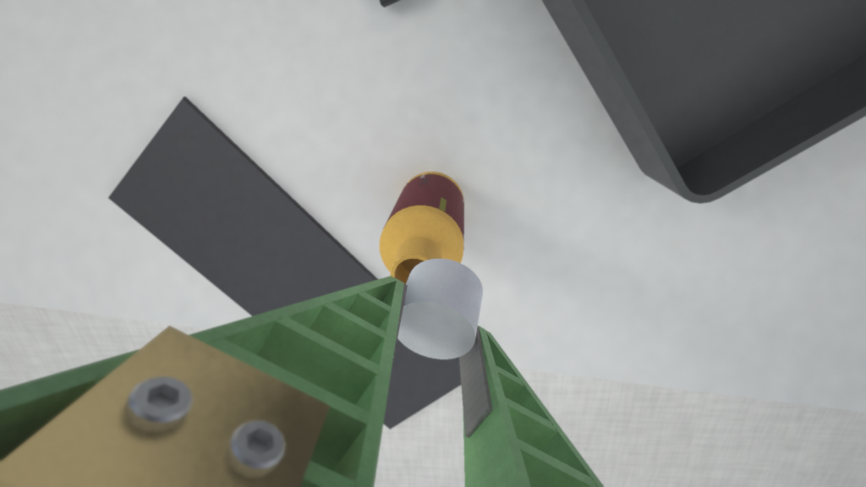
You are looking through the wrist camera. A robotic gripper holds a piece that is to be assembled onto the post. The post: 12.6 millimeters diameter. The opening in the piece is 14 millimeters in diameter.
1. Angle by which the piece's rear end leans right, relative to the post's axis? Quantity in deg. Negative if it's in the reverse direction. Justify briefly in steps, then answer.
Leading end at (445, 287)
10 mm back along its center line: (436, 319)
If it were straight, that would be at (443, 311)
The difference has a component of 5.2 px left
At about 4.77 px/mm, that's 5.2 / 4.77 = 1.1 mm
Its rear end leans asin(1.1 / 10) = 6° that way, so its leading end points right
Final answer: -6
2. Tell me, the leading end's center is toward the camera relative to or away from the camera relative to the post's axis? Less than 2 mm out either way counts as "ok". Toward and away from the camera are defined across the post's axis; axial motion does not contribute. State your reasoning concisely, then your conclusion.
Leading end at (445, 287), post at (414, 276)
Gap along the axis ≈ 8.1 mm
Pushed straight on, it lands at (446, 270)
Its miss has a component of 11.4 px toward the camera
Scale that way ≈ 3.5 px/mm
Offset = 11.4 / 3.5 = 3.3 mm
Final answer: Toward
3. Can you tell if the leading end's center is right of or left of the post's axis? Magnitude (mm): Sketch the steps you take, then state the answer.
Leading end at (445, 287), post at (414, 276)
Gap along the axis ≈ 8.1 mm
Pushed straight on, it lands at (446, 270)
Its miss has a component of 30.9 px right
Scale that way ≈ 3.98 px/mm
Offset = 30.9 / 3.98 = 7.8 mm
Final answer: Right, 7.8 mm
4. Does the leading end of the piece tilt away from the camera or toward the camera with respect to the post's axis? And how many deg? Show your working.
If it were straight, the piece would be seen about 30° from end-on
It's seen about 45° from end-on
Its rear end leans 45 - 30 = 15° away from the camera, so its leading end points toward the camera
Final answer: Toward, 15°
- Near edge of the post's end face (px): (417, 254)
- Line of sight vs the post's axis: 30°
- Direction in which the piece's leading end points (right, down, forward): [0.21, -0.60, 0.77]
